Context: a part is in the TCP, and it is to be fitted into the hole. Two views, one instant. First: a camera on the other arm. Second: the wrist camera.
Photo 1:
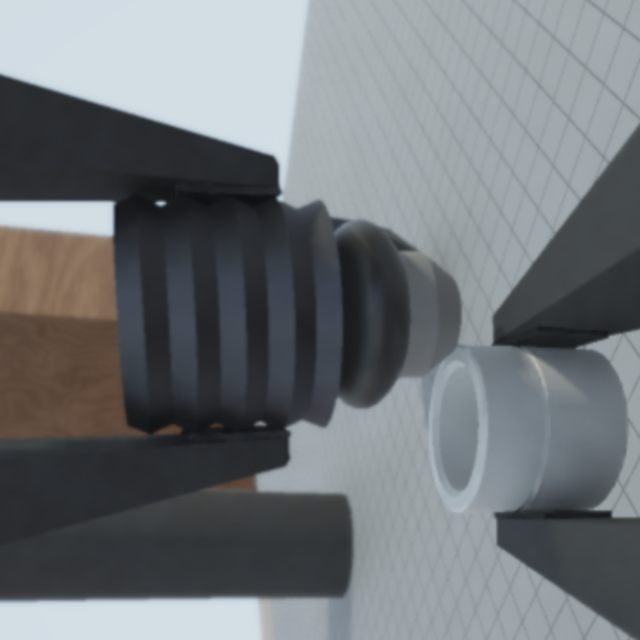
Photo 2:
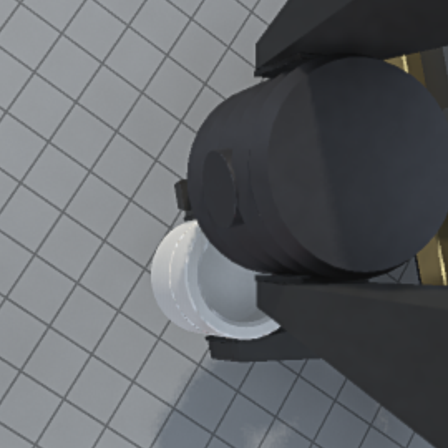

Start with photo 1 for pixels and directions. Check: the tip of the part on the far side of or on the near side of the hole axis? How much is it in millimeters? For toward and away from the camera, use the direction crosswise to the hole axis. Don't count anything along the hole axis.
Far side, 3.3 mm
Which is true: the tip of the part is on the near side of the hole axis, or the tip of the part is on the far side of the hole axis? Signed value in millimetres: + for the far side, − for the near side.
3.3
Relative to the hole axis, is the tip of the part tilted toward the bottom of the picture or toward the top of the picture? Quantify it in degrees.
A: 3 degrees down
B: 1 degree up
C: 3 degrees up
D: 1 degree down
C
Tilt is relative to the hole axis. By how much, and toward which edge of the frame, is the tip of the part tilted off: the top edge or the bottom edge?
3° toward the top edge
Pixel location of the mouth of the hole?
[453, 429]
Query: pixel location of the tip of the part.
[448, 315]
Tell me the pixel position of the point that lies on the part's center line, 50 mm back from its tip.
[126, 318]
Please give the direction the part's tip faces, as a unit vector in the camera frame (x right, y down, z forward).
[0.97, -0.06, 0.25]
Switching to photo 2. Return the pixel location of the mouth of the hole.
[246, 274]
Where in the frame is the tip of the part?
[229, 187]
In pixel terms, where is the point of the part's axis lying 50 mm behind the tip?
[362, 164]
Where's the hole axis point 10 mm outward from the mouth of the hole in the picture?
[267, 273]
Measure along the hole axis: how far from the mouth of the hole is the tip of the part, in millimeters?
0.5 mm
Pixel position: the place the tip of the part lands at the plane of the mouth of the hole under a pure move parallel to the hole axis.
[228, 187]
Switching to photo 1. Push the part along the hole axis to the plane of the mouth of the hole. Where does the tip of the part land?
[451, 315]
